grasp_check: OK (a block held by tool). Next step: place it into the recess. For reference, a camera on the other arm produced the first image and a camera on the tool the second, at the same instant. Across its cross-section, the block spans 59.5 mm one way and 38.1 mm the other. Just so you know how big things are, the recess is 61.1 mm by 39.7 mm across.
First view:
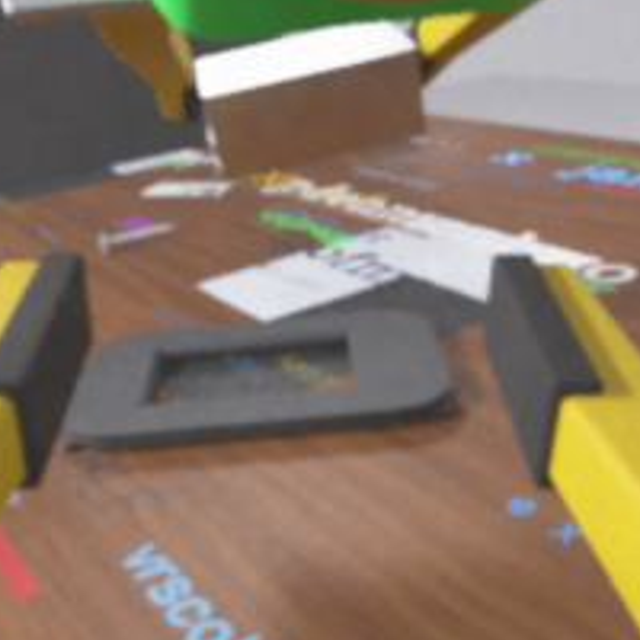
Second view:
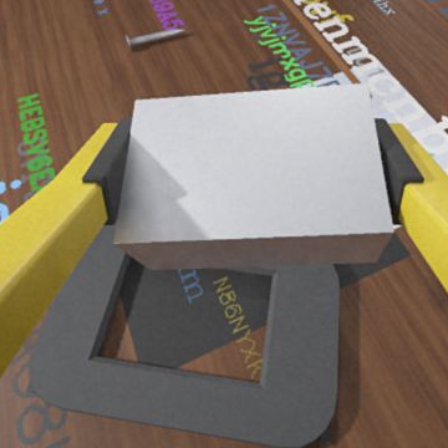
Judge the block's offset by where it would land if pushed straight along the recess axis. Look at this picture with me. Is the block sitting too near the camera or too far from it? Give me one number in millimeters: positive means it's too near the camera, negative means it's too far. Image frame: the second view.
-7.1 mm
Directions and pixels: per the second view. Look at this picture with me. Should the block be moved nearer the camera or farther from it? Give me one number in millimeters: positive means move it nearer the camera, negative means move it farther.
+7.1 mm
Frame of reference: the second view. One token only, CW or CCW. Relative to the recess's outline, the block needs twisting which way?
CW
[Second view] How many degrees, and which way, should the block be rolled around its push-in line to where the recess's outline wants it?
8° clockwise.
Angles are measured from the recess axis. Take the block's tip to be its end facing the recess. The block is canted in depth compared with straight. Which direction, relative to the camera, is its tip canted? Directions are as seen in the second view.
Away from the camera
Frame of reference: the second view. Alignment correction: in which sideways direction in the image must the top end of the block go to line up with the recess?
Right
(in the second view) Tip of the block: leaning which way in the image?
Right
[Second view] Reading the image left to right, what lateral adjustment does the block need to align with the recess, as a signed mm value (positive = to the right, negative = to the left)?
-29.5 mm
